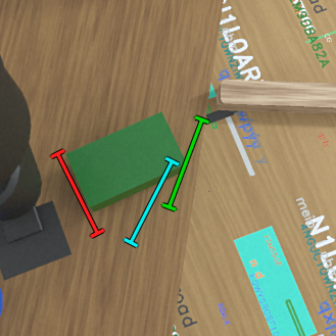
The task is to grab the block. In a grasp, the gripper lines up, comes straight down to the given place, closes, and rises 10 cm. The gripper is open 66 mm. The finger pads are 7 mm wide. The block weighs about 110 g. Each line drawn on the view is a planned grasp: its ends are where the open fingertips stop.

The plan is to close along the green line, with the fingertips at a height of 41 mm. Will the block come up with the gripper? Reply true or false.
false
